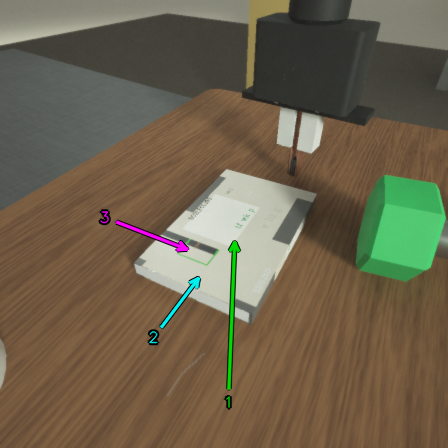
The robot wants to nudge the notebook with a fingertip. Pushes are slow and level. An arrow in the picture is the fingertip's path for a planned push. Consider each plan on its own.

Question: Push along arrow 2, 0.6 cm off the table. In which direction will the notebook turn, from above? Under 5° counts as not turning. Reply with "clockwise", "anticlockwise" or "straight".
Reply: straight

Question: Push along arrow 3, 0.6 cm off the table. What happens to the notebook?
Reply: It slides, and turns counterclockwise by about 15° (seen from above).

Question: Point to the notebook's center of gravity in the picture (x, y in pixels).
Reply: [236, 229]
